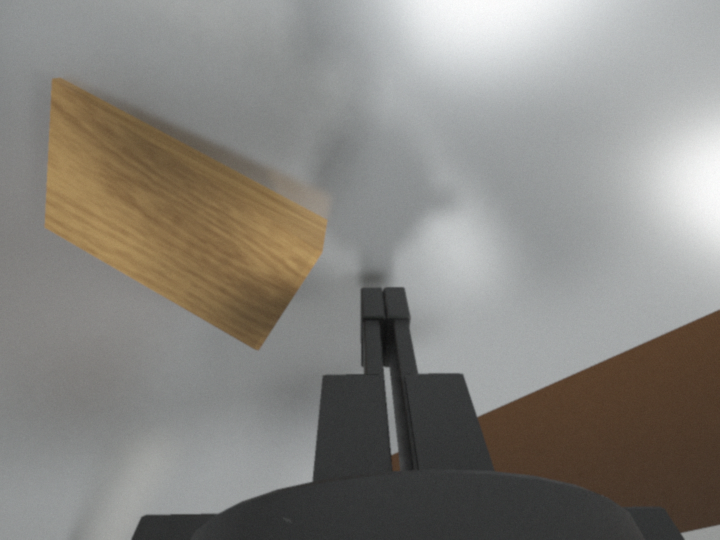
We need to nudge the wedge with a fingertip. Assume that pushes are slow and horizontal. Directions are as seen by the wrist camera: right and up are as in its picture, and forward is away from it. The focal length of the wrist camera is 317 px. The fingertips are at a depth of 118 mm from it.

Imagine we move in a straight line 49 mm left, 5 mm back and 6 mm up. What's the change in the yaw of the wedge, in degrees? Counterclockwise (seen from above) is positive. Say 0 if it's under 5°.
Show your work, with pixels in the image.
The push goes from [381, 313] to [245, 299].
In the image, it goes mostly left.
The center of mass is at [211, 245]. Projected to the push's height, it's at [202, 258].
The push's line passes below the center of mass.
Pushing left, below the center of mass, turns it clockwise.
Answer: -7

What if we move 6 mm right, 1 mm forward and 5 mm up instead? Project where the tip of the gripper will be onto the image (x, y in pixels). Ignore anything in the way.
[397, 300]

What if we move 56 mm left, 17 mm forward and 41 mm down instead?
[246, 404]

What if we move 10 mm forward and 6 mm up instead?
[379, 295]
